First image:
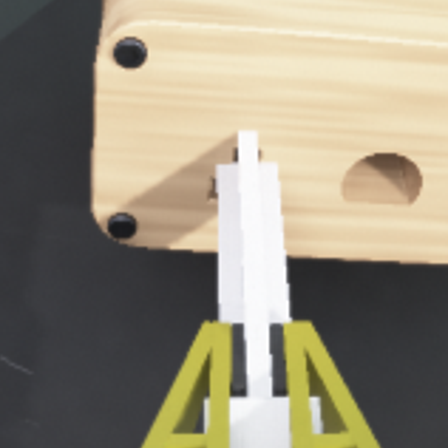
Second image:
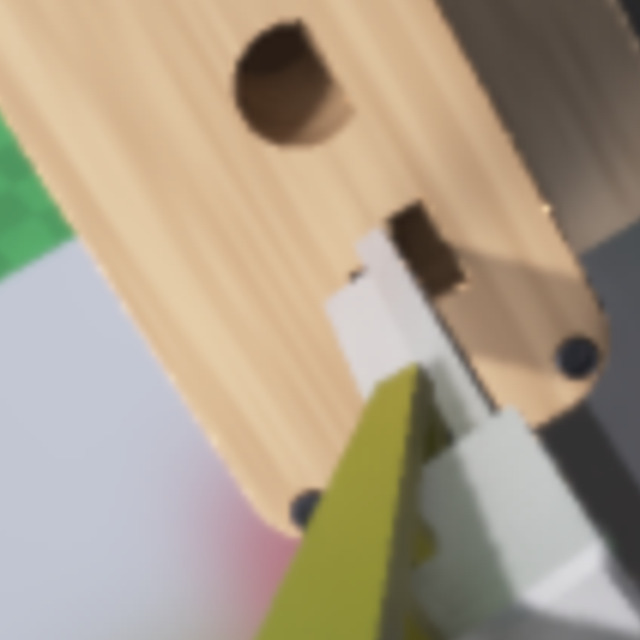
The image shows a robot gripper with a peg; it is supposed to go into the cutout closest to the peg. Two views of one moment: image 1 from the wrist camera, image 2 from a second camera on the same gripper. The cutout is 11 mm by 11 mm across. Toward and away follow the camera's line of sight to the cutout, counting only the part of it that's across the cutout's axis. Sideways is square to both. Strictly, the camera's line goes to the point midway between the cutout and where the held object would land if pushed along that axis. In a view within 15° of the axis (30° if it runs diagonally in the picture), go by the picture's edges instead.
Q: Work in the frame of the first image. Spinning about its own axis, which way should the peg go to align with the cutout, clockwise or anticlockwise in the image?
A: It should go clockwise.
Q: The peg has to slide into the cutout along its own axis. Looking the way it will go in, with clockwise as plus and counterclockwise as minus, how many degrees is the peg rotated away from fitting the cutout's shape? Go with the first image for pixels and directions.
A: -6°
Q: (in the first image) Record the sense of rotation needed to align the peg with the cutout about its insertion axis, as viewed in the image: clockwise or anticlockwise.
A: clockwise
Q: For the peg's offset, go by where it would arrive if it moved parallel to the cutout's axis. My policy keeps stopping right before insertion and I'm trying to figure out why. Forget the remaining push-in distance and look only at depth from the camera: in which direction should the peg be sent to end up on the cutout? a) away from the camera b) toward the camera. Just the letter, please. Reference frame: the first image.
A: a
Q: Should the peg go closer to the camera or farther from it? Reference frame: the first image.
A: Farther
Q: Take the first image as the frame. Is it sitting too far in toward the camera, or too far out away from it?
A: Too far in toward the camera
